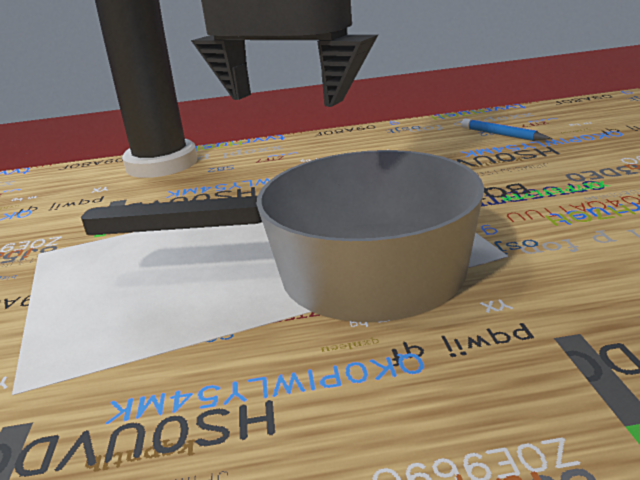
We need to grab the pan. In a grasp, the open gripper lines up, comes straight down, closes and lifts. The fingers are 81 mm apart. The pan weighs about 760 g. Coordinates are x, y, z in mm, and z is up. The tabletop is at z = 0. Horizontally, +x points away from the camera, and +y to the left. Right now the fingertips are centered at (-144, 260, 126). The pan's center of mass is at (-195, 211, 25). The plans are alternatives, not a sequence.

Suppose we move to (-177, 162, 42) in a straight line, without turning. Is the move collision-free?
No

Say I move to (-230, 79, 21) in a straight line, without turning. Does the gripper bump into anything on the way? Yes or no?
Yes

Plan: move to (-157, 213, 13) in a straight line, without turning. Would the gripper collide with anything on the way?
Yes
